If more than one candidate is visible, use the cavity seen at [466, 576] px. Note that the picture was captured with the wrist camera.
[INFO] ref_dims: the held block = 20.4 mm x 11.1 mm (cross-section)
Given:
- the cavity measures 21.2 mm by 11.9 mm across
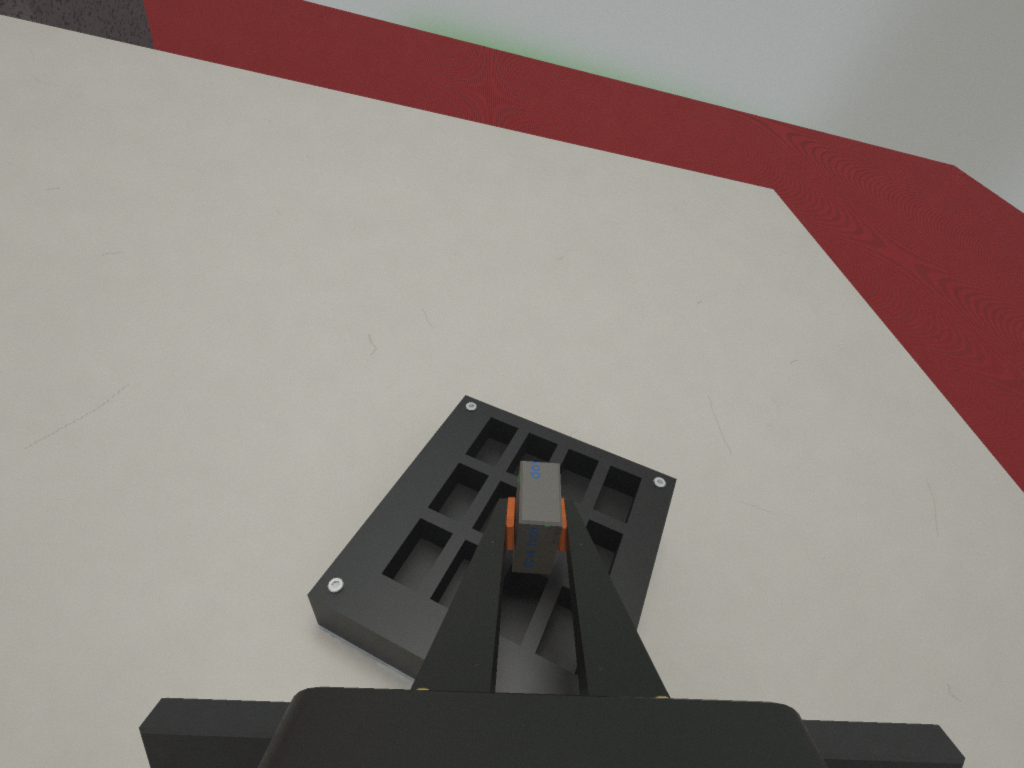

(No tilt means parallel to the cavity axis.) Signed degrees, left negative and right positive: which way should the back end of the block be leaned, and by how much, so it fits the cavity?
+2°

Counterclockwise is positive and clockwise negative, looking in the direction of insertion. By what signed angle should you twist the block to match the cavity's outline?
-23°

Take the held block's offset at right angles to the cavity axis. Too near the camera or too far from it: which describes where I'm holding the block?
Too far from it.

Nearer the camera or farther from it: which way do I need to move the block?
Nearer the camera.

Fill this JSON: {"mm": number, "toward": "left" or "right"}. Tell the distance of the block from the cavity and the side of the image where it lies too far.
{"mm": 17.6, "toward": "right"}
